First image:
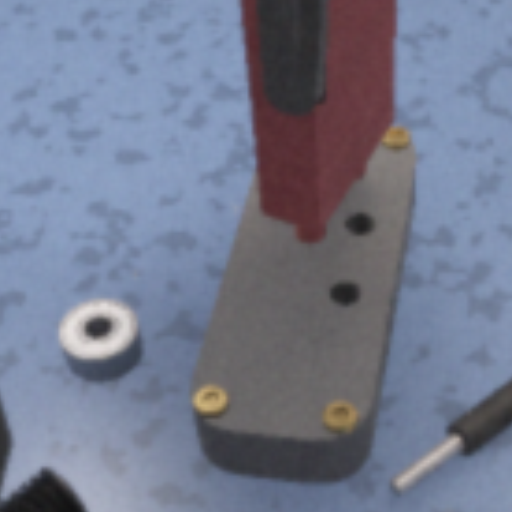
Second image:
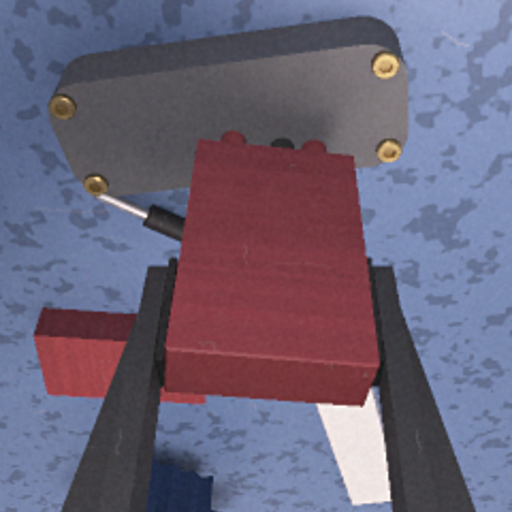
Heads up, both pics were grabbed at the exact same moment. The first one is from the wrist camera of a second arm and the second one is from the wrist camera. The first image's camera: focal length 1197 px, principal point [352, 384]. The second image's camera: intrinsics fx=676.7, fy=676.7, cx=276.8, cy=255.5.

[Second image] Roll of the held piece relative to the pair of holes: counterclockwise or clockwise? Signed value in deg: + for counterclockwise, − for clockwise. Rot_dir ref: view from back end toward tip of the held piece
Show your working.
Across its tip, its midline runs from [220, 138] to [326, 150]
Matched to the pair of holes, that would run from [221, 150] to [326, 138]
So it's rolled about 16° clockwise
So: -16
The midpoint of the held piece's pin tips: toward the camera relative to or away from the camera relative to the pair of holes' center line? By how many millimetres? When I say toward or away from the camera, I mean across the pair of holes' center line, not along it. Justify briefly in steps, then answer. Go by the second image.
The second image: tip at [273, 144], pair of holes at [244, 152]
The first image: tip at [331, 203], pair of holes at [353, 258]
Let g be the gap along the axis, d the offset away from the second image's camera, and s the offset to the right in the second image
s ≈ 7.8 mm
In the second image it looks -2.7 mm out along the axis: 0.59 g + 0.81 d - 0.03 s = -2.7
In the first image it looks 11.9 mm out along the axis: 0.7 g - 0.26 d + 0.67 s = 11.9
Solving: g = 6.6 mm, d = -7.9 mm
So: Toward, 7.9 mm
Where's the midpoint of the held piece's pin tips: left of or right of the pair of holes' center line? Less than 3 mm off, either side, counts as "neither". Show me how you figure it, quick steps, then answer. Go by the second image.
Tip at [273, 144], pair of holes at [244, 152]
Gap along the axis ≈ 6.6 mm
Pushed straight in, it lands at [274, 130]
Its miss has a component of 28.9 px right
Scale that way ≈ 3.7 px/mm
Offset = 28.9 / 3.7 = 7.8 mm
So: Right
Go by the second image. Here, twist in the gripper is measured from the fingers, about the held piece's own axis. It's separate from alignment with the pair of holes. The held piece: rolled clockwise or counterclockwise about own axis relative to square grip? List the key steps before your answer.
Across its tip, its midline runs from [220, 138] to [326, 150]
Square in the fingers, that would run from [220, 144] to [326, 144]
So it's rolled about 7° clockwise
So: Clockwise
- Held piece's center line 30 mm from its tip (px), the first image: [327, 91]
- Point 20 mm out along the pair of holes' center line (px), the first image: [351, 189]
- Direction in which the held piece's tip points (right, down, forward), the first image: [0.01, 0.62, 0.79]
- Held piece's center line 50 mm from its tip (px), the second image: [271, 285]
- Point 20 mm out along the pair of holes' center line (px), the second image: [240, 199]
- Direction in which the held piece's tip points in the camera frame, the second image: [0.01, -0.70, 0.71]
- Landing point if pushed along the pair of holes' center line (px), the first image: [332, 225]
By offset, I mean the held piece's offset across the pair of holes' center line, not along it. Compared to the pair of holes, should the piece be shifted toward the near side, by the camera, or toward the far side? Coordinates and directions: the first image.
Toward the near side, 10.2 mm.
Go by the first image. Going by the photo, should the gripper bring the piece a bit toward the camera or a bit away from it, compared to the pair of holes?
A bit toward the camera, 10.2 mm.
